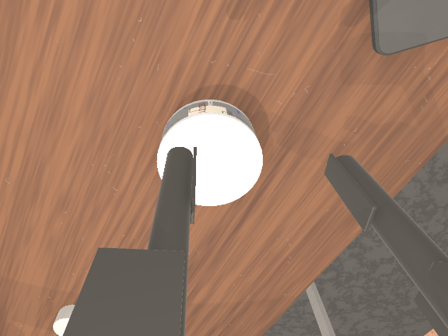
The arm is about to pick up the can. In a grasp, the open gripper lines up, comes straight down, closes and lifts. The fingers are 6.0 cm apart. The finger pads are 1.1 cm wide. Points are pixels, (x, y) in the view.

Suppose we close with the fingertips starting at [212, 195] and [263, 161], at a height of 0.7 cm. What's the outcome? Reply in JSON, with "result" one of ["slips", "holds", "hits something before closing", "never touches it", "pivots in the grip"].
{"result": "slips"}
